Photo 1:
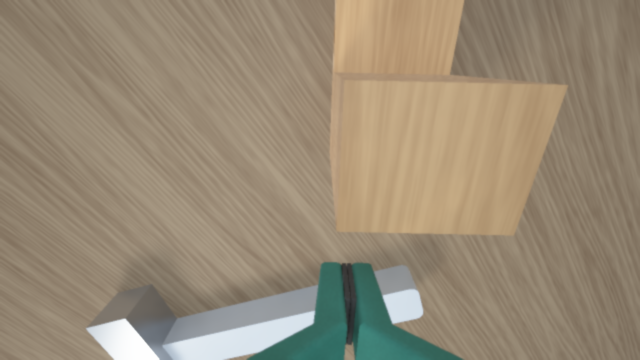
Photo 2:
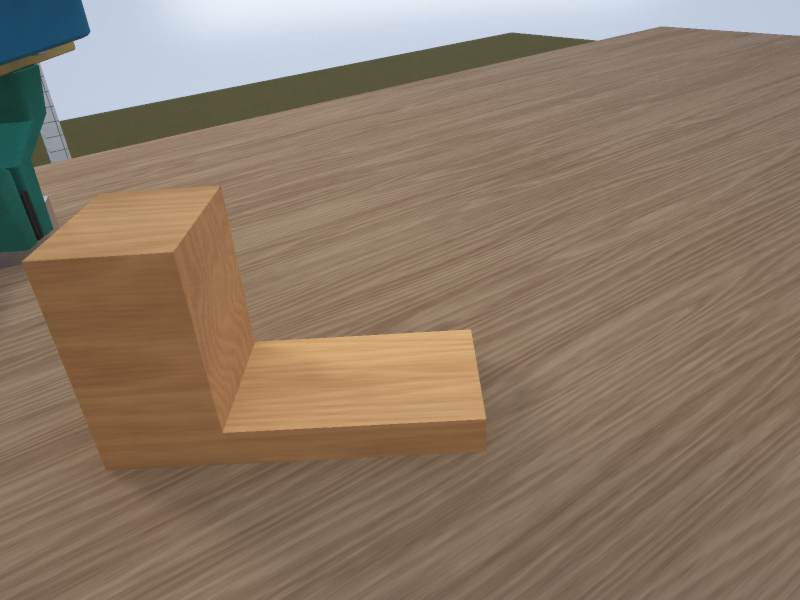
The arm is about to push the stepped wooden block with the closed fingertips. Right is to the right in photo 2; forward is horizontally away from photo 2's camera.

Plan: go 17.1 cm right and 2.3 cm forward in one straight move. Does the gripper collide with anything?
Yes
